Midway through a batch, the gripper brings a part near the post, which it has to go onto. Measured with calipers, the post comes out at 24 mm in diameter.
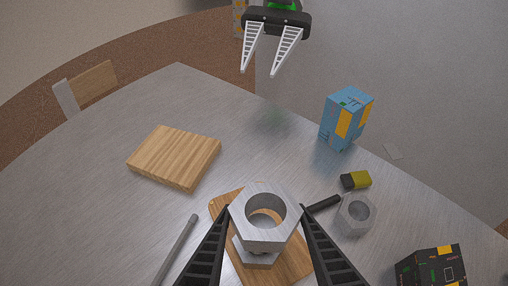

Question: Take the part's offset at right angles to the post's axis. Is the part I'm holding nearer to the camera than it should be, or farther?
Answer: It's nearer than it should be.

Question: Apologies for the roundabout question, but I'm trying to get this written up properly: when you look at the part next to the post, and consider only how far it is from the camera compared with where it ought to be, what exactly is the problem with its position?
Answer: It's too close to the camera

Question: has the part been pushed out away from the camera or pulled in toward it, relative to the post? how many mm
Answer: pulled in toward the camera, 2.3 mm

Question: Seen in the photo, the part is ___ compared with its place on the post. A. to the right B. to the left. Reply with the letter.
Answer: A

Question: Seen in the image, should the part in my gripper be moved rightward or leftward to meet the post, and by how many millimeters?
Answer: Leftward, 3.0 mm

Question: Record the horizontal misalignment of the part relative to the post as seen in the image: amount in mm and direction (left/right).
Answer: 3.0 mm right
